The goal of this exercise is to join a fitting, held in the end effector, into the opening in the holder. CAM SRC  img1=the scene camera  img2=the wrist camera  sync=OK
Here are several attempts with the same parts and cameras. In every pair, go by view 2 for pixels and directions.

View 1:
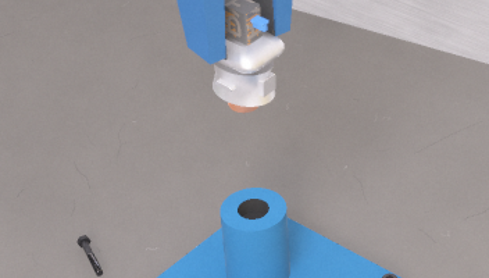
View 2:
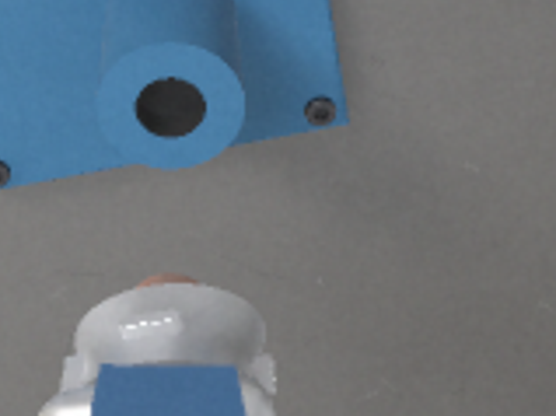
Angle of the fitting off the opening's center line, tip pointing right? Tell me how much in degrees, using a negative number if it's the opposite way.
2
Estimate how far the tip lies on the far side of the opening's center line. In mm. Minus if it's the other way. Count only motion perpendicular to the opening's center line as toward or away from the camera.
0.0
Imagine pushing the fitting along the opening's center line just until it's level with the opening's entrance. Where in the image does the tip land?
[171, 108]

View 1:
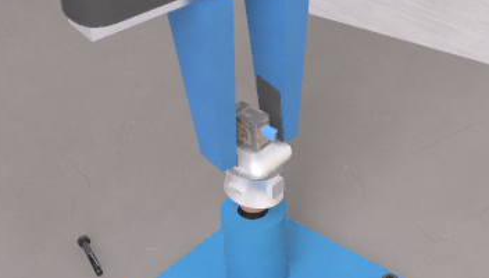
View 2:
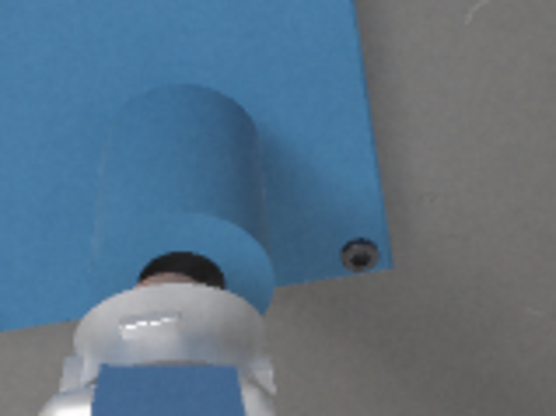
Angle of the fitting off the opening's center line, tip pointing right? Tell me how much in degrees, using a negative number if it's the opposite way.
1
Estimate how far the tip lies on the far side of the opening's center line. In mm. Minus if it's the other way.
-0.2
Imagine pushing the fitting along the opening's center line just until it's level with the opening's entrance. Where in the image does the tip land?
[170, 284]
